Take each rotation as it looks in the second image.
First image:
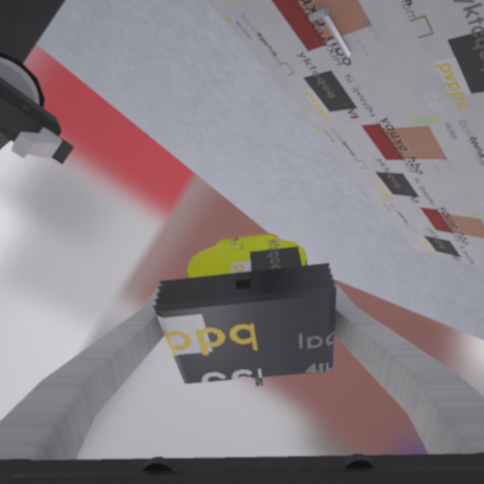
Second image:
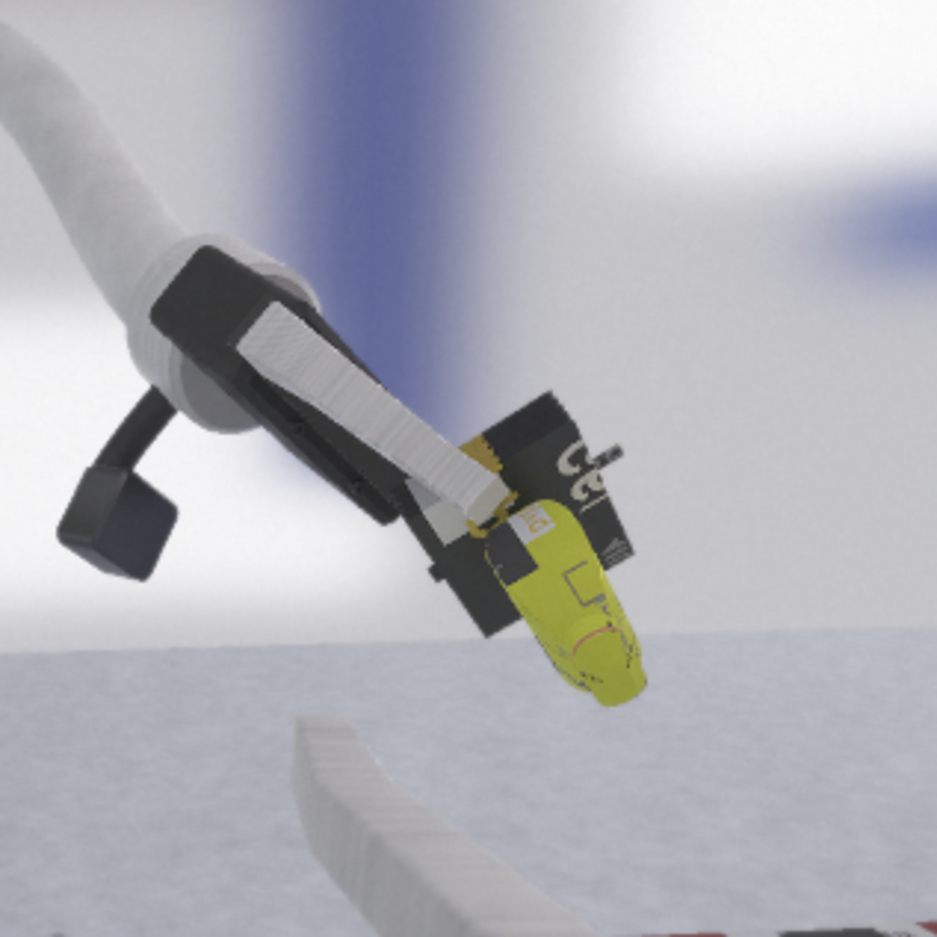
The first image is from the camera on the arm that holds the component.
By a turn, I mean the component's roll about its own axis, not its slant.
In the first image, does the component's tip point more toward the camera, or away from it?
Away
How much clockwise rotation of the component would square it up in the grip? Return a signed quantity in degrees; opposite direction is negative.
-7
